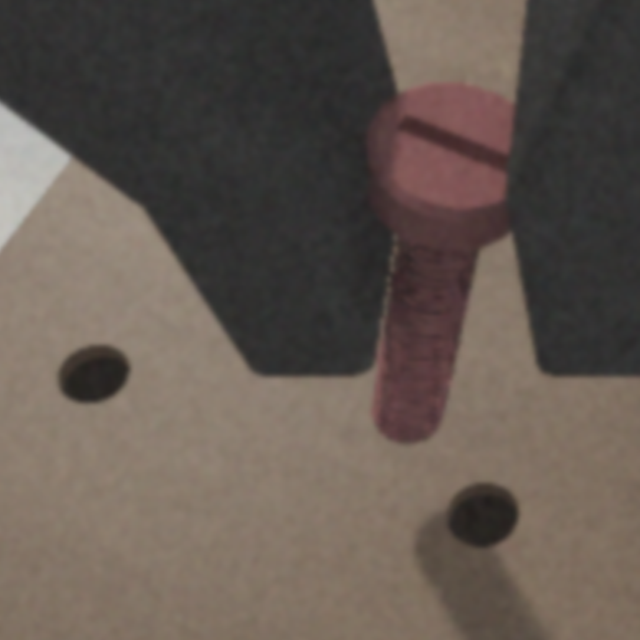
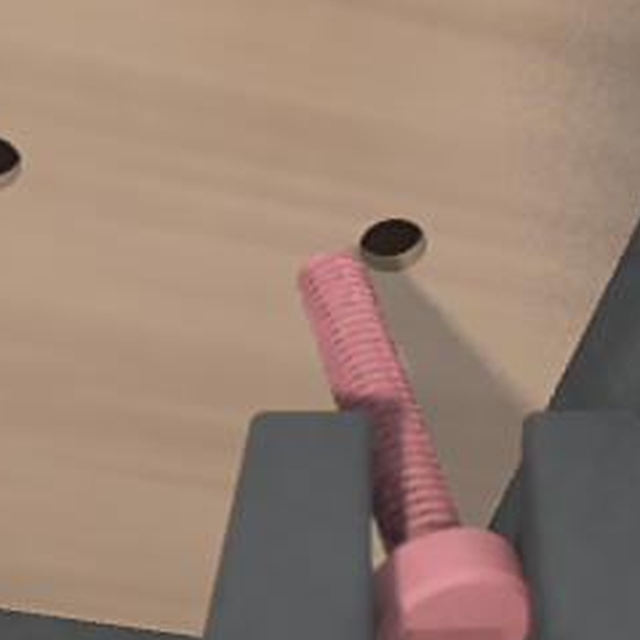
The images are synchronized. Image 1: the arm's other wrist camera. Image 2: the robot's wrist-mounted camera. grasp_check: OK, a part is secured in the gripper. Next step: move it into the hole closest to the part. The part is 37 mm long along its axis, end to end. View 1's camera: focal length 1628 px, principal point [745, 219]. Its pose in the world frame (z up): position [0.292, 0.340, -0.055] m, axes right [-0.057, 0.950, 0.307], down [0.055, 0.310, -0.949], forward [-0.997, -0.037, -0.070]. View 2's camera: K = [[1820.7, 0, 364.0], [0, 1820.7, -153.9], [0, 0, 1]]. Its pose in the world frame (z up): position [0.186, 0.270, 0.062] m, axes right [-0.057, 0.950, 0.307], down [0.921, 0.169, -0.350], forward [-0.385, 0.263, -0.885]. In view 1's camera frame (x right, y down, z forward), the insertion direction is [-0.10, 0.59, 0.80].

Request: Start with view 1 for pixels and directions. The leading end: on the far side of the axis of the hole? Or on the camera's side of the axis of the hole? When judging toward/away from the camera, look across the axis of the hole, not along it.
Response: far side

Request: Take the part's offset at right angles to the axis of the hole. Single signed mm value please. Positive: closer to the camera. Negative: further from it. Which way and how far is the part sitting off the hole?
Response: -6

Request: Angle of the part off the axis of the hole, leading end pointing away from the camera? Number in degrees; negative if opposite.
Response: 2.1

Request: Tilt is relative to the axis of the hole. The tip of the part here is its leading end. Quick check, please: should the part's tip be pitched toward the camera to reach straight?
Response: Yes

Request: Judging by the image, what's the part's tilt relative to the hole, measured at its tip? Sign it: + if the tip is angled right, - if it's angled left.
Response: -8.5°

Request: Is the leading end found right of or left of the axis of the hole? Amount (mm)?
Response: left, 5 mm

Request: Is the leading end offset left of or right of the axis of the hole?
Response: left
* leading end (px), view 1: [407, 414]
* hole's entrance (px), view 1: [483, 514]
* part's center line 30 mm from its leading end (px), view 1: [445, 206]
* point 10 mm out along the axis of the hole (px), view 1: [479, 459]
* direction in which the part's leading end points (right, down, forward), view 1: [-0.25, 0.57, 0.78]
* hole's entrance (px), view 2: [392, 245]
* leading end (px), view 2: [329, 274]
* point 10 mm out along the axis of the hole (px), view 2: [406, 322]
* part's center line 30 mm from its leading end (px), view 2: [428, 553]
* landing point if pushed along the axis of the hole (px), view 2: [321, 210]
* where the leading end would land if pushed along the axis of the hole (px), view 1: [413, 463]
